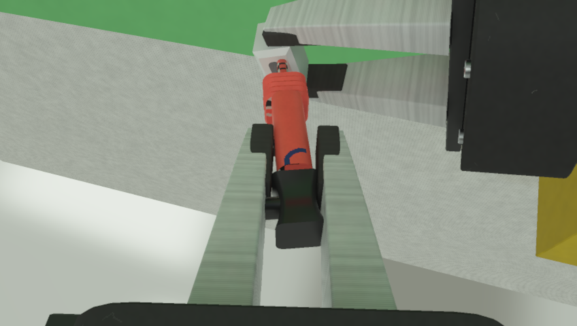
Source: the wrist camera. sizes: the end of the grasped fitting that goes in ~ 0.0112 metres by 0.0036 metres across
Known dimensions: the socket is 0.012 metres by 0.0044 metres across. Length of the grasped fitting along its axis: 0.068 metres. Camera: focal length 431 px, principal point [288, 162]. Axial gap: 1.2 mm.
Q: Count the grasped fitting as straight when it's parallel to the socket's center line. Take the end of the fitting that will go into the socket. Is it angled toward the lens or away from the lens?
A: Away from the lens
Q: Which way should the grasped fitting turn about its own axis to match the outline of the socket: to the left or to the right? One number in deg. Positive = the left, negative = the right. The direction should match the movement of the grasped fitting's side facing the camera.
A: 16
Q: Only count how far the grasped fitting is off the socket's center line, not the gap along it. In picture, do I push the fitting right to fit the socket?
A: No
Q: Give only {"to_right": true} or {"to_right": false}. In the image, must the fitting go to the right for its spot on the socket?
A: {"to_right": false}
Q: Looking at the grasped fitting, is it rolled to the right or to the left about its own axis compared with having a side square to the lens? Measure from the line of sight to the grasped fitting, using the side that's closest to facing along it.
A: Right
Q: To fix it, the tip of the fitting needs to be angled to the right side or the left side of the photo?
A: It needs to be angled to the right side.
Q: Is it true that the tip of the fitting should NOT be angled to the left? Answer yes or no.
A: yes
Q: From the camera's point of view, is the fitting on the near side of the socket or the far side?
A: The near side.
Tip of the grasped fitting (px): [281, 70]
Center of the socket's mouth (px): [277, 73]
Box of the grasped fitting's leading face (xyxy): [277, 58, 286, 82]
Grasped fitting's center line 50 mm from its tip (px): [294, 181]
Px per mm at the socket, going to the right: 2.7
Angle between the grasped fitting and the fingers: 7°
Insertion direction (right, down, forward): [0.10, -0.87, 0.48]
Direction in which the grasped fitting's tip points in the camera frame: [-0.08, -0.78, 0.62]
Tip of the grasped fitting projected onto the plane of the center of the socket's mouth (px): [282, 68]
